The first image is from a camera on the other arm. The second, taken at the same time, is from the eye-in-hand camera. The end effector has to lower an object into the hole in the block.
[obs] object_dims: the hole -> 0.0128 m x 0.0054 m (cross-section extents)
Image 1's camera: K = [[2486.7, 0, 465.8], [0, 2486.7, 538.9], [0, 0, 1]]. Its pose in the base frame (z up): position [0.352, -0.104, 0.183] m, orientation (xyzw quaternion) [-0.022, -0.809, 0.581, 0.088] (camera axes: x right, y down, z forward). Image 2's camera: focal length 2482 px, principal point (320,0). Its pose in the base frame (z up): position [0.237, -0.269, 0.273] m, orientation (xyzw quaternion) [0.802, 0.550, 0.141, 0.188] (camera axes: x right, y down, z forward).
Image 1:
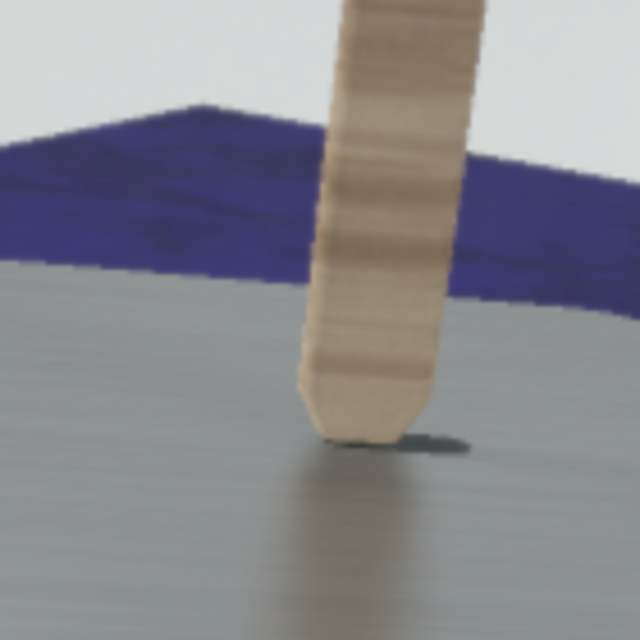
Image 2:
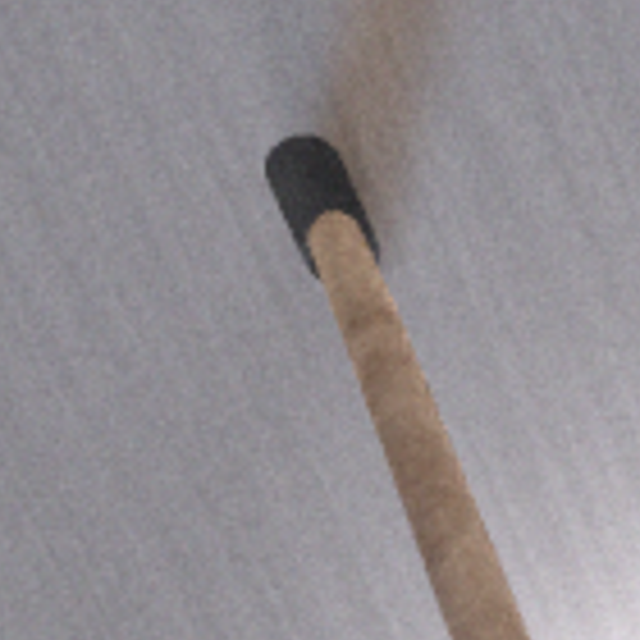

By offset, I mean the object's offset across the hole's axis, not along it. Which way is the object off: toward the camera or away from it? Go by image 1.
Toward the camera, 0.7 mm.

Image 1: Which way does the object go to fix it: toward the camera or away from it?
Away from the camera, 0.7 mm.

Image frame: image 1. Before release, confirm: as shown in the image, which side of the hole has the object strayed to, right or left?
Left

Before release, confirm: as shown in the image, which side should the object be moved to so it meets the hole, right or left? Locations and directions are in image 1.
Right

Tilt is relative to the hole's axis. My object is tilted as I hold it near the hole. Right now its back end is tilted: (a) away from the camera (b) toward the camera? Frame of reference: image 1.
b
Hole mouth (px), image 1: (397,442)
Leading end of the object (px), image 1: (359,436)
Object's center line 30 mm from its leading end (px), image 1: (404,83)
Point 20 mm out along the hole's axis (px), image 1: (424,201)
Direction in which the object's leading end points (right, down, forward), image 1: [-0.13, 0.88, 0.46]
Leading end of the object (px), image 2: (343,249)
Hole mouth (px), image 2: (322,211)
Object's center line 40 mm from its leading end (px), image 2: (478,604)
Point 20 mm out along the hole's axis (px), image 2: (329,382)
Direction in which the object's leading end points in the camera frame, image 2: [-0.18, -0.40, 0.90]
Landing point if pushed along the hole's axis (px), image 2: (343,247)
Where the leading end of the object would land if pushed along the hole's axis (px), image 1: (358,440)

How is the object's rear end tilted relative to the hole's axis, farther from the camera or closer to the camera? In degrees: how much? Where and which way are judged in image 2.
Closer, 3°

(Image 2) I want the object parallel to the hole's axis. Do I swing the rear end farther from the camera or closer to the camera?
Farther
